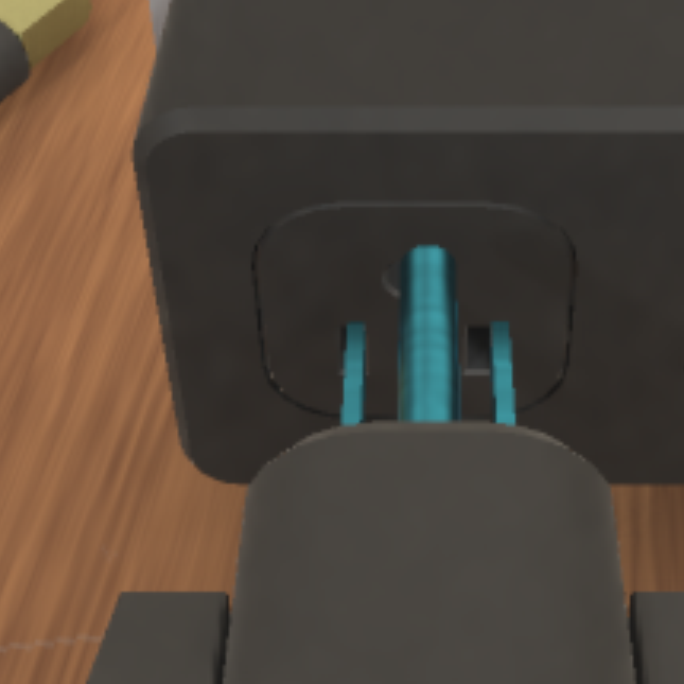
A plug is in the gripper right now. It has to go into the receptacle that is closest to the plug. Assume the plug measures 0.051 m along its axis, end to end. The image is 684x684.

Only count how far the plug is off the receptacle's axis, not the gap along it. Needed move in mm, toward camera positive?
-13.1 mm
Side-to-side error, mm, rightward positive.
1.2 mm
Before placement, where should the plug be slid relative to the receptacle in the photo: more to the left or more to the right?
It should be slid more to the left.
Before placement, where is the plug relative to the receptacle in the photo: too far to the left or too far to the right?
It's too far to the right.
